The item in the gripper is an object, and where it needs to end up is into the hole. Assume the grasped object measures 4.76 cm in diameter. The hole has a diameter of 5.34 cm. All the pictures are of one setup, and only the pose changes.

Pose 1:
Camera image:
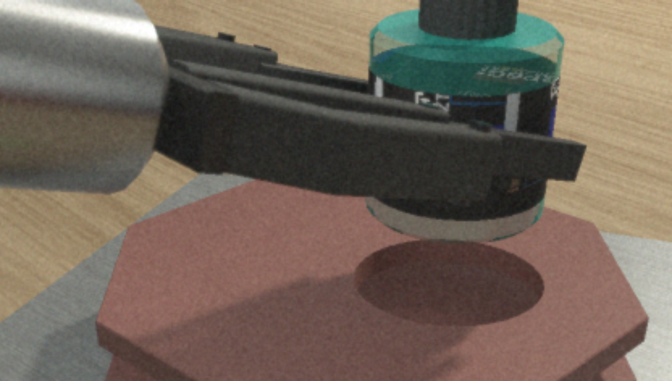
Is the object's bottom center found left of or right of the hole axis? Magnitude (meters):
0.0000 m

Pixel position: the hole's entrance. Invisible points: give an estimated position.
(448, 279)

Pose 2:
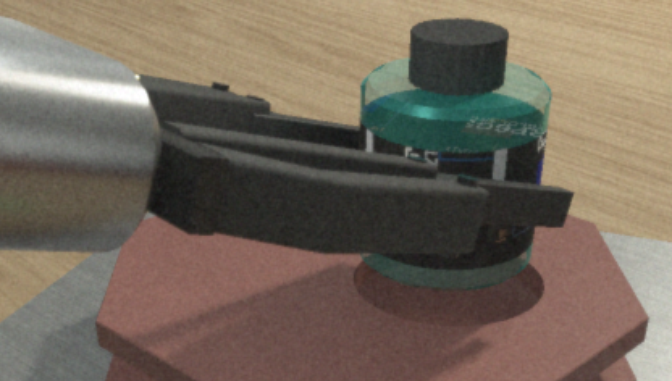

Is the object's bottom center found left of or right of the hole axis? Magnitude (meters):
0.0019 m left

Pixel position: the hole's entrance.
(448, 279)

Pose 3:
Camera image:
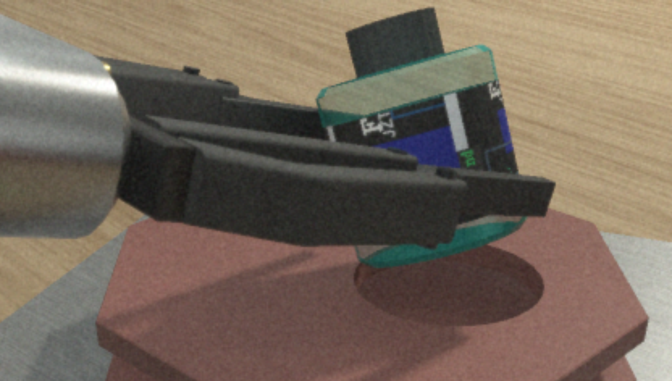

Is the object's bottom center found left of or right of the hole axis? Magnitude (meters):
0.0021 m left

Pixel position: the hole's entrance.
(448, 279)

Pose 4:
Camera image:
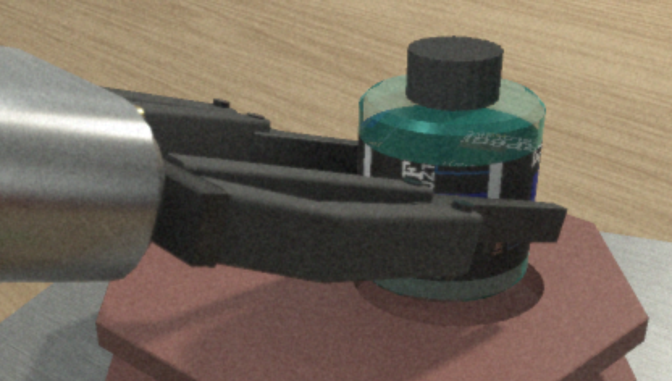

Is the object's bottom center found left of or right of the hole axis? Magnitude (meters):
0.0024 m left

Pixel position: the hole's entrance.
(448, 279)
